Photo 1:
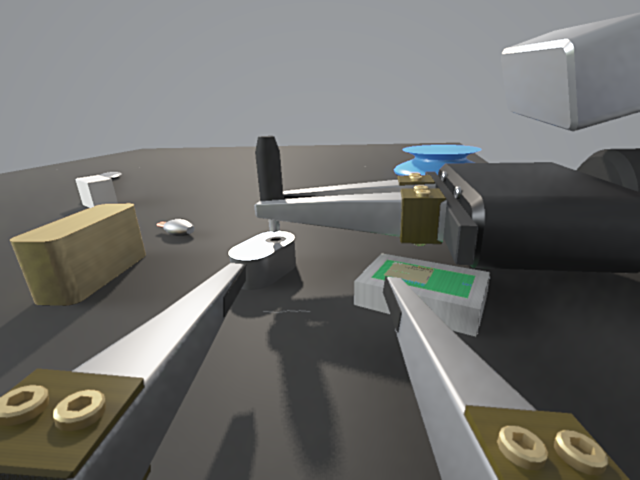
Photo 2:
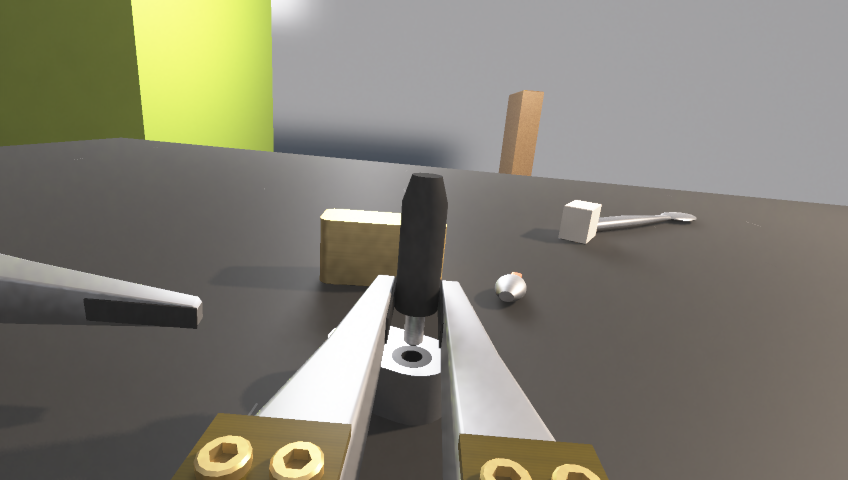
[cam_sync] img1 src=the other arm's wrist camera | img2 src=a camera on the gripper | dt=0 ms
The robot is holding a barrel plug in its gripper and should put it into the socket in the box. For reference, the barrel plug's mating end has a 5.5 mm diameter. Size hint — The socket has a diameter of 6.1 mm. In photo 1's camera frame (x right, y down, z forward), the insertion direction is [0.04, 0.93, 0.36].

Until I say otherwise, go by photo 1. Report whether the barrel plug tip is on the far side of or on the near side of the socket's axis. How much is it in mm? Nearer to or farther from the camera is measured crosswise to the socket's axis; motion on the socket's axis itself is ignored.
0 mm
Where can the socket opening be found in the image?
(275, 239)
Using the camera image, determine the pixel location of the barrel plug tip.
(275, 231)
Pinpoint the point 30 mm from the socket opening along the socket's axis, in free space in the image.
(270, 182)
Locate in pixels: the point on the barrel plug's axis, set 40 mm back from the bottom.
(267, 152)
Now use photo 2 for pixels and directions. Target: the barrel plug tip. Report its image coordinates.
(413, 342)
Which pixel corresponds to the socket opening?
(411, 356)
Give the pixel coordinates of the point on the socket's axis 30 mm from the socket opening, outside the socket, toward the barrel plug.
(420, 257)
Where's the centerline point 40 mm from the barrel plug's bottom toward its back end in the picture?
(425, 204)
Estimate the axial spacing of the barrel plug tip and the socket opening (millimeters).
4 mm
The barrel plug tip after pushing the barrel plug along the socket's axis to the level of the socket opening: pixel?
(411, 356)
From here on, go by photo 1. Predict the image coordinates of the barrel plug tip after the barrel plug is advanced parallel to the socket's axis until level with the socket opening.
(275, 239)
